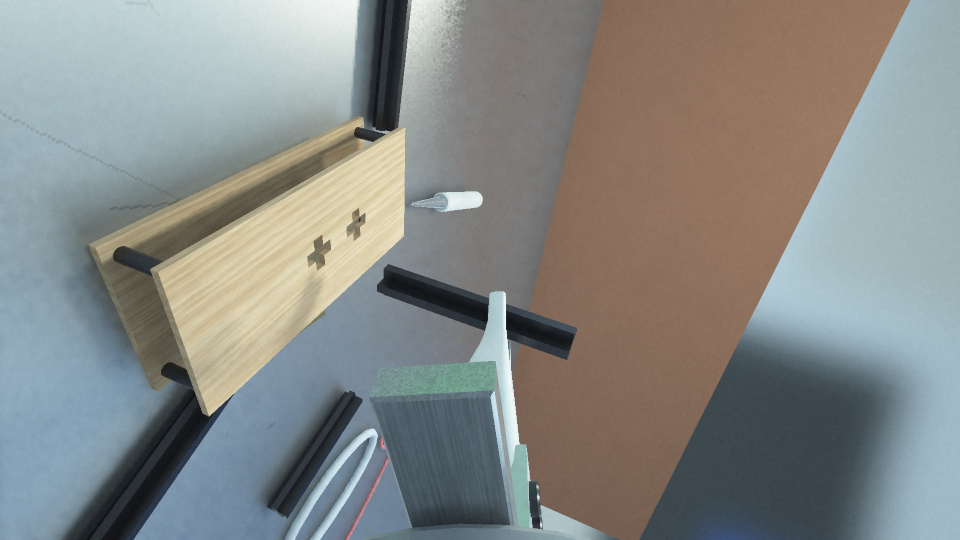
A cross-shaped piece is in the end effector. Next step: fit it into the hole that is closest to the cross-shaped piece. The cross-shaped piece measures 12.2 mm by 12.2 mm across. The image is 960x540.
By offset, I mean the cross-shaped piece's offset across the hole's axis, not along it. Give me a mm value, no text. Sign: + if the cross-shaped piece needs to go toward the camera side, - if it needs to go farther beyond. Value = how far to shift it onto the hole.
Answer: 4.9
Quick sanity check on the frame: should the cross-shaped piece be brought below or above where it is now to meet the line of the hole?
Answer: Above
